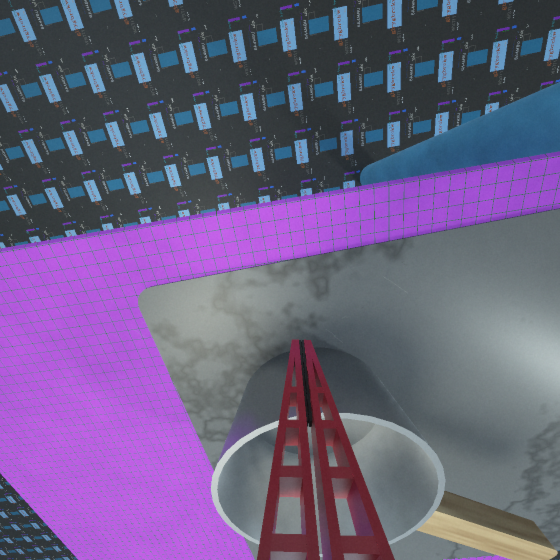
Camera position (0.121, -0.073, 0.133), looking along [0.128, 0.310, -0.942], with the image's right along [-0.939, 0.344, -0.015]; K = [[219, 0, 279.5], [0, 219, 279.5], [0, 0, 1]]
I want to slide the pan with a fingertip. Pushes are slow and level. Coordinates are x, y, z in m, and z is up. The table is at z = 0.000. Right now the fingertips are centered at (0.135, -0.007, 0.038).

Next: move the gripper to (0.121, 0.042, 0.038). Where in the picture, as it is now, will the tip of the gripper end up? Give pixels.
(350, 403)

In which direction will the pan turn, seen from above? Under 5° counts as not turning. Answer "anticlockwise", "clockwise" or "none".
clockwise

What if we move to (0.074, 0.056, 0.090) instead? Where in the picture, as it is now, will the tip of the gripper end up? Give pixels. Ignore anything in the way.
(543, 532)
